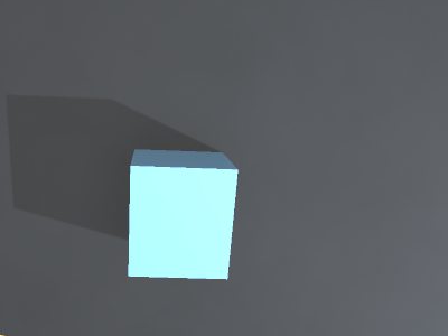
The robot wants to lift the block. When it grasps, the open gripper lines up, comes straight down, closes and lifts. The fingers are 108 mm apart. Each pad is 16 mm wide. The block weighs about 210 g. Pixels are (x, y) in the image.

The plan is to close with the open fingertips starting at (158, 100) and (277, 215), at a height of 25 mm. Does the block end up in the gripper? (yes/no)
no
